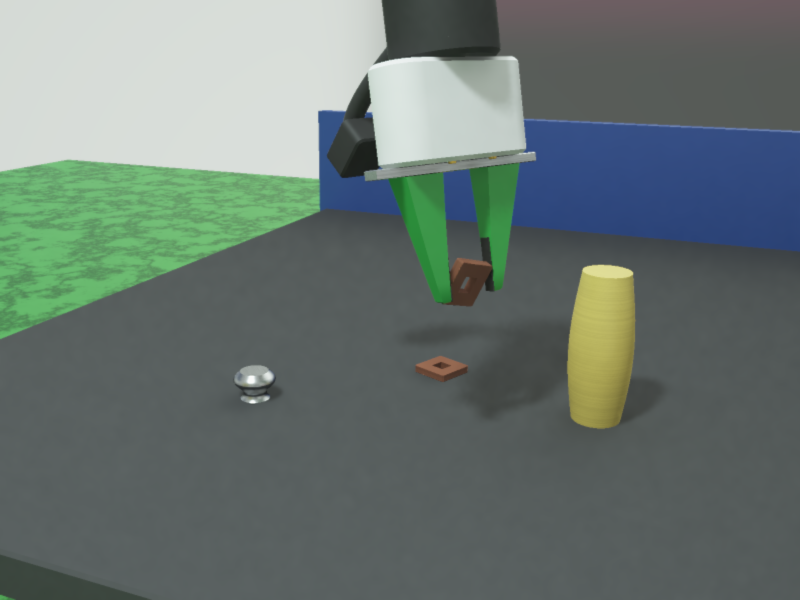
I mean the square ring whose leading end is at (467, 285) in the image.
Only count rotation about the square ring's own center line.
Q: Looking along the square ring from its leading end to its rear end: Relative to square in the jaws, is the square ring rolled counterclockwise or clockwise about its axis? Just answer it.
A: Clockwise

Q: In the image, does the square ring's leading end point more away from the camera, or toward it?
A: Toward

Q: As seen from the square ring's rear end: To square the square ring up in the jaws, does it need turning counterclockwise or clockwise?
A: Clockwise
